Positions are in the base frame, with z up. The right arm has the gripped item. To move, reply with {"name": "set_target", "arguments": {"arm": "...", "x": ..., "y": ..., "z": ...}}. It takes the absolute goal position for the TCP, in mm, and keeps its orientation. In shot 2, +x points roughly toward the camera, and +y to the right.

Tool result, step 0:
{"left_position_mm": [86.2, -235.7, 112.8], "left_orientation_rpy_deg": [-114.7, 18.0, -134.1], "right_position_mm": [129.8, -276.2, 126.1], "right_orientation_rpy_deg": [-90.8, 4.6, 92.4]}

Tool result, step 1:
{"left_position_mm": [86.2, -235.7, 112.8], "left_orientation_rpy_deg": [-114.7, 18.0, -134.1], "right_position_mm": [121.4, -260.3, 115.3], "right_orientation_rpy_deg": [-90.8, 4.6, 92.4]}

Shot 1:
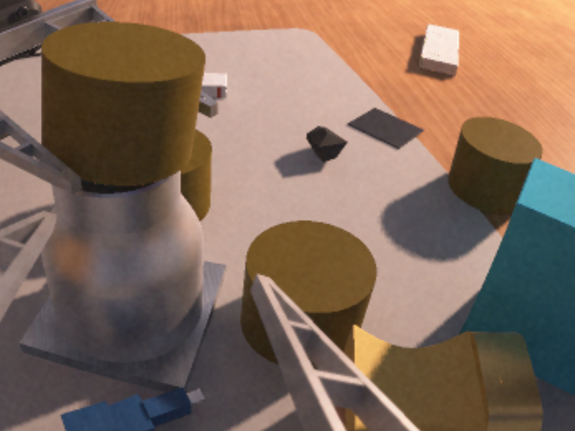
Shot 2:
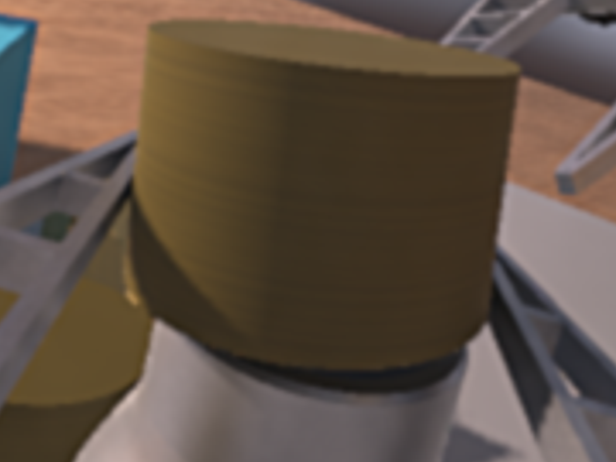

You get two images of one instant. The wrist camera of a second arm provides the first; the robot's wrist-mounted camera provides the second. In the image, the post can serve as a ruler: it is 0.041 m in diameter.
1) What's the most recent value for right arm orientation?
[-90.8, 4.6, 92.4]

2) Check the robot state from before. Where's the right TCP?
[121.4, -260.3, 115.3]

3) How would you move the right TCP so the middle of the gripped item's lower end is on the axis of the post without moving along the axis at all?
{"name": "set_target", "arguments": {"arm": "right", "x": 120.1, "y": -258.0, "z": 115.3}}

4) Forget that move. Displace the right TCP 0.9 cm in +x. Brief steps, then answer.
Now at [121.4, -260.3, 115.3]
Move by [9.0, 0.0, 0.0]
x: 121.4 + 9.0 = 130.4
y: -260.3 + 0.0 = -260.3
z: 115.3 + 0.0 = 115.3
Answer: {"name": "set_target", "arguments": {"arm": "right", "x": 130.4, "y": -260.3, "z": 115.3}}
